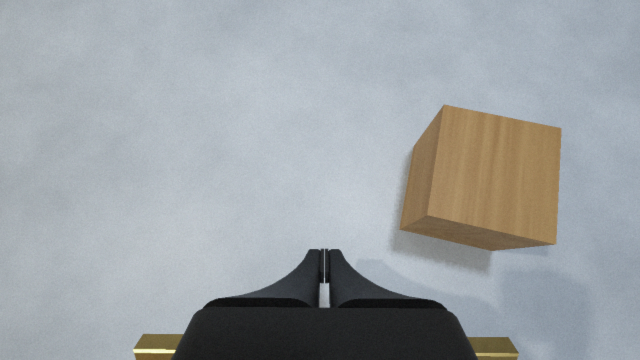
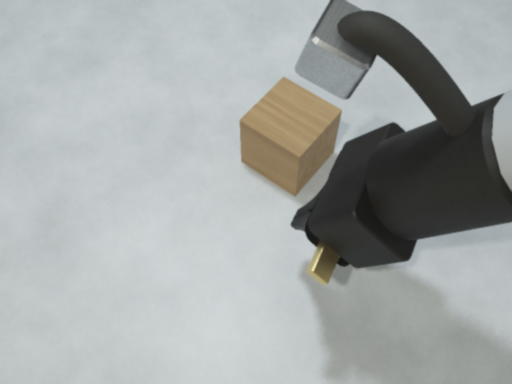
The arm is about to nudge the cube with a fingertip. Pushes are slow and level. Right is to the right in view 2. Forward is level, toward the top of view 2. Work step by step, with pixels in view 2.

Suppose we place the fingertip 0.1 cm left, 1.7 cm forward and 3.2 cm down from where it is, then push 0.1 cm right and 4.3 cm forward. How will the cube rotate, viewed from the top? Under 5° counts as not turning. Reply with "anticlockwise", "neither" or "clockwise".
Center of mass: (289, 137)
Path: (292, 219) to (291, 167)
Looking along the push, its line passes 0.2 cm right of the center of mass.
The fingertip meets that side 37° from head-on, so it slides along it, and the force ends up right of the center of mass.
That turns it counterclockwise.
Answer: anticlockwise
